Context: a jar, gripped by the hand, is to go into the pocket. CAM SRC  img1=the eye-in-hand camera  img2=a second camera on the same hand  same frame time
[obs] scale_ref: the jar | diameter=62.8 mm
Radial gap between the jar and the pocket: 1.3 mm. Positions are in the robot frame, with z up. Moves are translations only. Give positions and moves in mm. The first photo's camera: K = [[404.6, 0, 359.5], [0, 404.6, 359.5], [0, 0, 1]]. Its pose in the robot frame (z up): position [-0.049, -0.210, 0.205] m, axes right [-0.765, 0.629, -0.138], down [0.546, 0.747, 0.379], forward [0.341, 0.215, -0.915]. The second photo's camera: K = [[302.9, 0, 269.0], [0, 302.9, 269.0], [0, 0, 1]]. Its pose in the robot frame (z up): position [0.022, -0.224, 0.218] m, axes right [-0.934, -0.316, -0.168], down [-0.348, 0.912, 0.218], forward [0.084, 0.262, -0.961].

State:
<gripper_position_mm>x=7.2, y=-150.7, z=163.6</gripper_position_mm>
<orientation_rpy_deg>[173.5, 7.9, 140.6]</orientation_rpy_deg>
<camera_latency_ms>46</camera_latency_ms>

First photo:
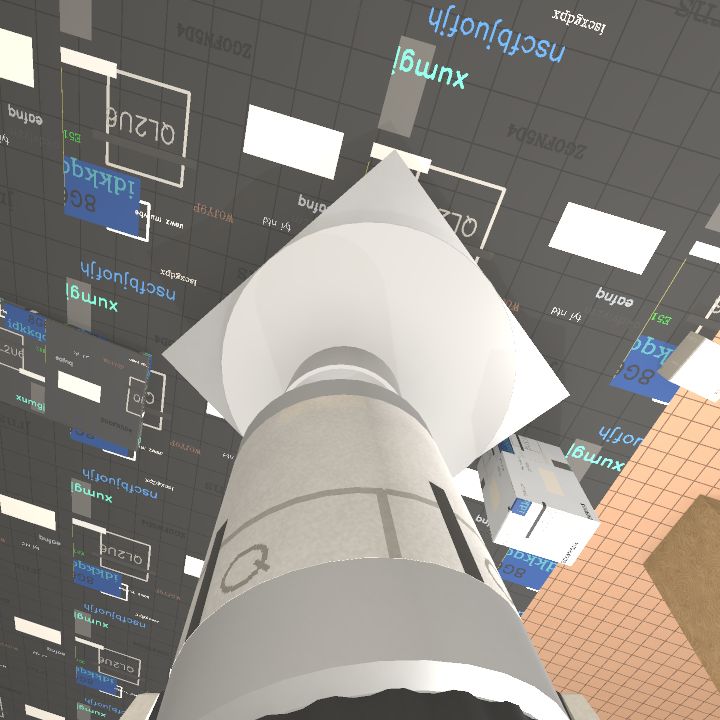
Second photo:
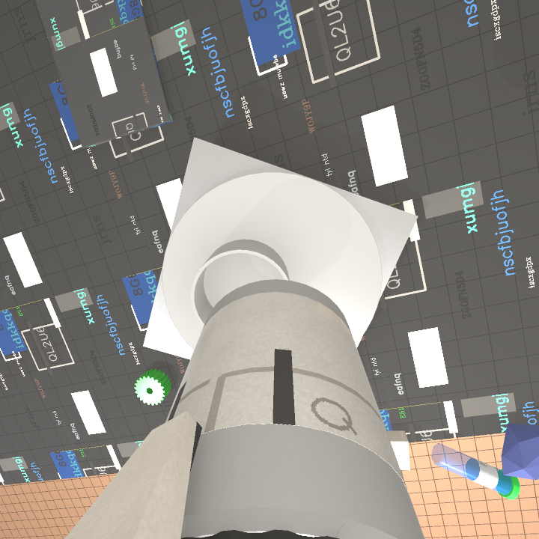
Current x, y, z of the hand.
x=7.2, y=-150.7, z=163.6

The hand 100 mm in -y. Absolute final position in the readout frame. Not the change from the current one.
x=7.2, y=-250.7, z=163.6

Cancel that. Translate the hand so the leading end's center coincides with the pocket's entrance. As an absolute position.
x=38.2, y=-133.3, z=89.8
